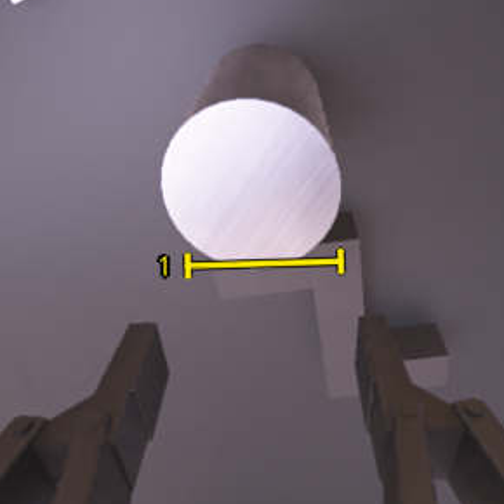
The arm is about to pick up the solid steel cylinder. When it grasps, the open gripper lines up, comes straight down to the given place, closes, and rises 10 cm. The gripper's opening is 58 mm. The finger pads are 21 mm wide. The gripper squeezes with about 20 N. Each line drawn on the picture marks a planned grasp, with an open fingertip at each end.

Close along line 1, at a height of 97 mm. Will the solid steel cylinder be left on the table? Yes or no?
Yes
